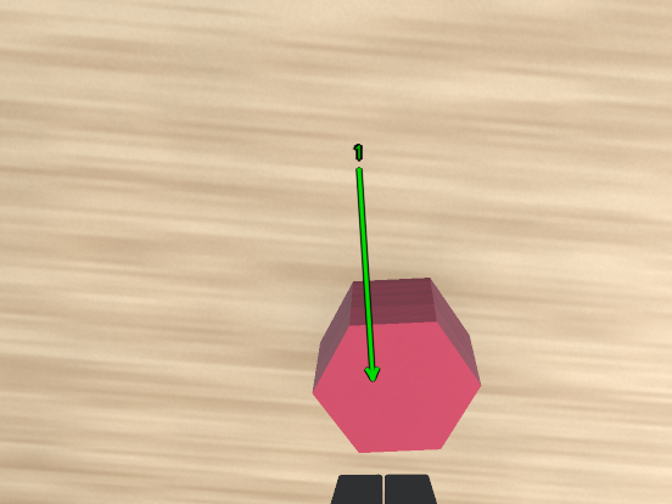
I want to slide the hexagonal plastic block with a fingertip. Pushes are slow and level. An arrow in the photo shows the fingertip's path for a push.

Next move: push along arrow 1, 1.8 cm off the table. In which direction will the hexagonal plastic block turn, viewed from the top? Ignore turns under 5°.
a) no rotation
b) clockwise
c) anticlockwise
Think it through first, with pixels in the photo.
The push goes from [359, 169] to [372, 378].
In the photo, it goes mostly down.
The center of mass is at [395, 362]. Projected to the push's height, it's at [396, 374].
The push's line passes left of the center of mass.
Pushing down, left of the center of mass, turns it counterclockwise.
Answer: c
